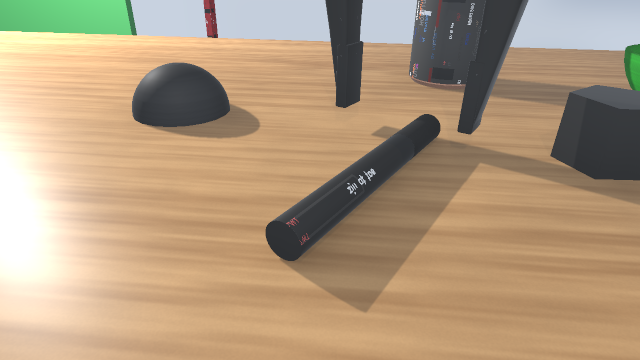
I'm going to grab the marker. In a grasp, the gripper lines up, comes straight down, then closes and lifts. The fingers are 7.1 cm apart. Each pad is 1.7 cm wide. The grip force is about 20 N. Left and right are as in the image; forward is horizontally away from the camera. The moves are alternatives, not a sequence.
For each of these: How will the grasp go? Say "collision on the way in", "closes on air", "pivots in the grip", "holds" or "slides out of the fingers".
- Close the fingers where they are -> slides out of the fingers
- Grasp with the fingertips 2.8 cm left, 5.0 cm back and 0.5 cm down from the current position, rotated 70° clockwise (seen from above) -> collision on the way in
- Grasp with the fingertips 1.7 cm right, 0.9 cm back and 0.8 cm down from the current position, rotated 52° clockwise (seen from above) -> slides out of the fingers
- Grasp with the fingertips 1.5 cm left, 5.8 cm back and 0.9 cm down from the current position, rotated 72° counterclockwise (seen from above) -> collision on the way in
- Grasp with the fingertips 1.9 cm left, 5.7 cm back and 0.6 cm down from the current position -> holds
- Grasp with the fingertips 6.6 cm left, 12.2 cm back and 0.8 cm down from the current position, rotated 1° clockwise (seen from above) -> holds
